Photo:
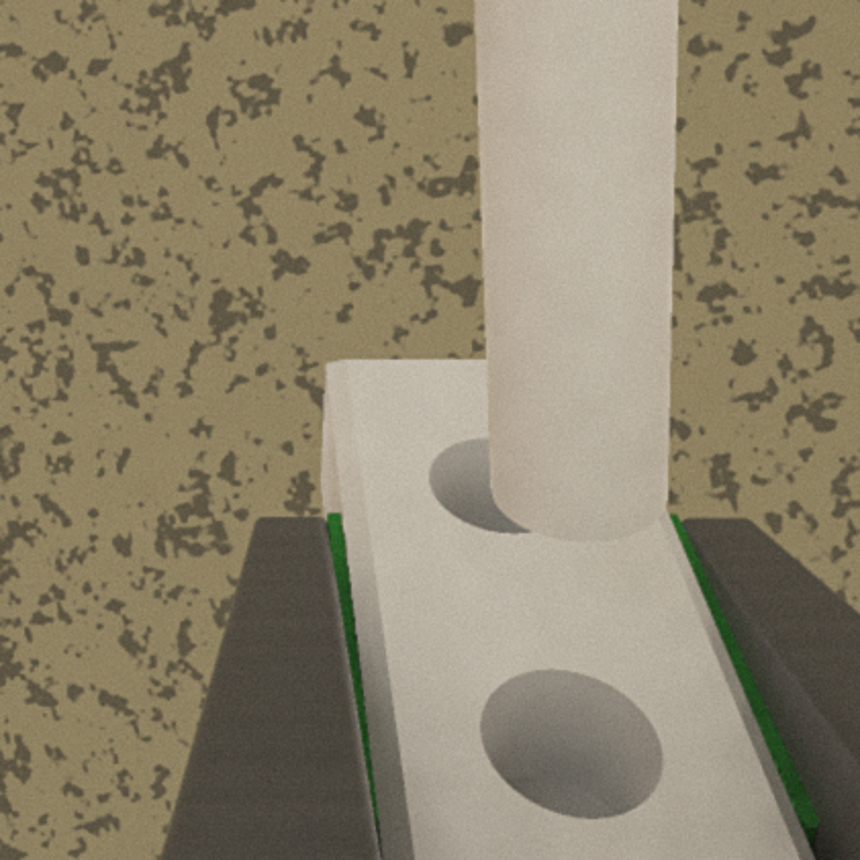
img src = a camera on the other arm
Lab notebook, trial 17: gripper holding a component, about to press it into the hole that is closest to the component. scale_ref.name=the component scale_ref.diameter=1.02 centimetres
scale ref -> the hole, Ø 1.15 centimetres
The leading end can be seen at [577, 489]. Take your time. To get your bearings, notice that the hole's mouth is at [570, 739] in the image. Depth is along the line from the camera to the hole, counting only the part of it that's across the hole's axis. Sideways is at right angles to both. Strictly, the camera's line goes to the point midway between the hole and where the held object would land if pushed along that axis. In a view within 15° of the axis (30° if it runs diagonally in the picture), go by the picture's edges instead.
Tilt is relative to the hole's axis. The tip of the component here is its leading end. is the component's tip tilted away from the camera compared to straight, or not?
no
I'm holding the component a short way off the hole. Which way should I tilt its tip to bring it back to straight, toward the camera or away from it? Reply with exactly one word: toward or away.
away
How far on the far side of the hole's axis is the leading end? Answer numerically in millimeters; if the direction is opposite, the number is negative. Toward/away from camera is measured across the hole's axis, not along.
1.7
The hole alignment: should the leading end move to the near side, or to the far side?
Near side
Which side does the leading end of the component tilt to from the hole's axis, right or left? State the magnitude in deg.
7.5° right
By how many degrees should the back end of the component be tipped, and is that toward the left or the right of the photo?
7.5°, toward the right.
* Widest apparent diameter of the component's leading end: 176 px
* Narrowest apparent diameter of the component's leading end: 98 px
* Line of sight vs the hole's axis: 41.1°
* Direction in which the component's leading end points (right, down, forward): [0.11, 0.93, 0.35]
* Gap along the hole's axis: 19.0 mm
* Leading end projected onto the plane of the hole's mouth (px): [543, 710]
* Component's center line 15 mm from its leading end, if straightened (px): [610, 277]
